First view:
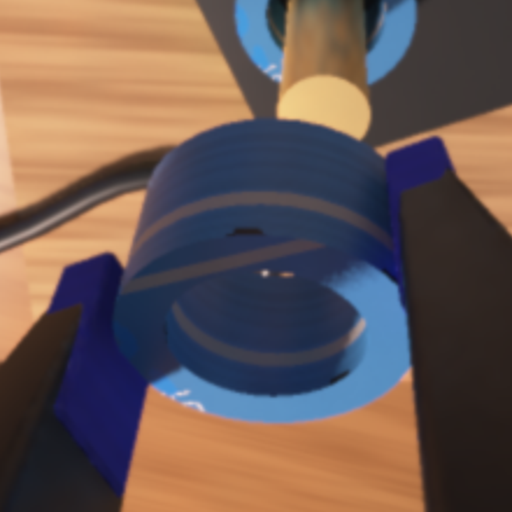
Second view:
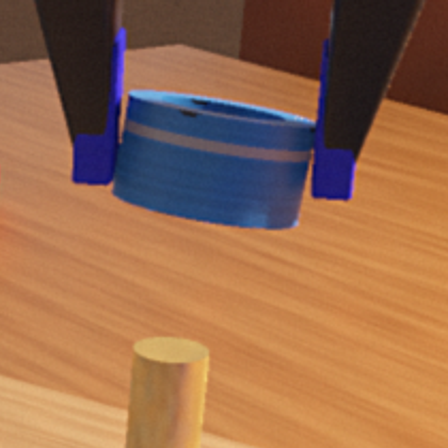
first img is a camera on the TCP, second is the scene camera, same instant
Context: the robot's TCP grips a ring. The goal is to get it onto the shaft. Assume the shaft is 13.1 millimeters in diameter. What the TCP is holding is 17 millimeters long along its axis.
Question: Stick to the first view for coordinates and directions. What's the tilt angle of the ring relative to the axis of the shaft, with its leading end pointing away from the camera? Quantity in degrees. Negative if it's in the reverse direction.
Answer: -9

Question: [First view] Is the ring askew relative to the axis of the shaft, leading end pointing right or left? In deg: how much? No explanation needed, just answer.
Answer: Right, 2°

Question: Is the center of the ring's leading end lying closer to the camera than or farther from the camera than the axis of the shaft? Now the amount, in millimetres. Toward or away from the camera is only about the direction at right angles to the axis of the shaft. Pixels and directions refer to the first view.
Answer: Closer, 2 mm

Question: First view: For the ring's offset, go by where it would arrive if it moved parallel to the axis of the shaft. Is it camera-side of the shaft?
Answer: Yes.

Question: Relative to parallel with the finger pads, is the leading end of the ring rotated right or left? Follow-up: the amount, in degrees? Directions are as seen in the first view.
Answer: Right, 7°
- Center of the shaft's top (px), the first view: (323, 116)
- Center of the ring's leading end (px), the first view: (280, 217)
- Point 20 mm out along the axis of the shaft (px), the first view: (322, 202)
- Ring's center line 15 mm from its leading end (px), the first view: (268, 325)
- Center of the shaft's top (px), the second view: (171, 349)
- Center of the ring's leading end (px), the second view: (203, 208)
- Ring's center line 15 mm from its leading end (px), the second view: (221, 118)
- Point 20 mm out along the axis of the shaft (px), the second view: (181, 237)
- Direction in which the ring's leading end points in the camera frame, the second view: [-0.15, 0.94, 0.31]
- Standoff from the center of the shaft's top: 26 mm
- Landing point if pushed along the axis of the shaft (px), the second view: (188, 359)
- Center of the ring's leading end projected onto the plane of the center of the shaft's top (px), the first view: (290, 99)

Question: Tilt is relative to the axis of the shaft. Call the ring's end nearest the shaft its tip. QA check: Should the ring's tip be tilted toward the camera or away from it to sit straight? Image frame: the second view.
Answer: The tip should be tilted 7° away from the camera.

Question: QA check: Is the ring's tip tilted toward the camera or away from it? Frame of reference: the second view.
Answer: The tip is tilted 7° toward the camera.
